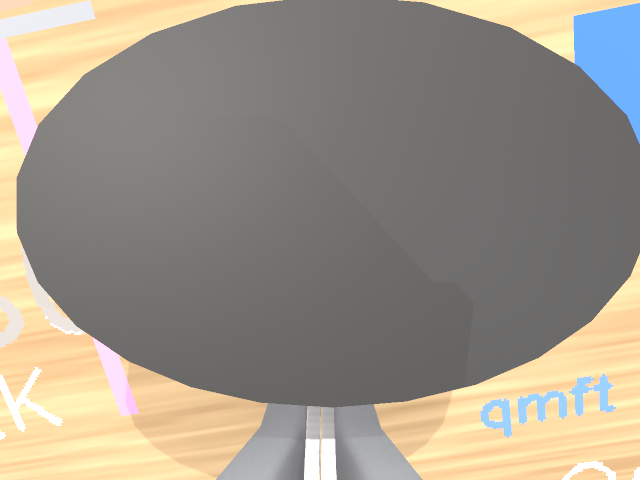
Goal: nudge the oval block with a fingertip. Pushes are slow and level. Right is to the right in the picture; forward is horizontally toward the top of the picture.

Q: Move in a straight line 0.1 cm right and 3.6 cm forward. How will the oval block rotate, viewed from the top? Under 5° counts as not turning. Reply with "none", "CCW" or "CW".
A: none

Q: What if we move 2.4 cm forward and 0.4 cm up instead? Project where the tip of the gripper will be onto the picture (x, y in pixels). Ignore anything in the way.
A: (320, 305)
